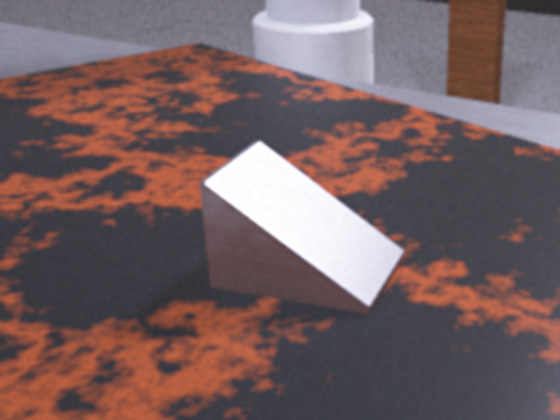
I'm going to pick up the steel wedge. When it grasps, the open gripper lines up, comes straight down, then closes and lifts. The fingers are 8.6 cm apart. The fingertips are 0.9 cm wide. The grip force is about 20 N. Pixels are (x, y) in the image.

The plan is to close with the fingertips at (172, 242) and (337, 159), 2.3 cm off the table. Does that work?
Yes.
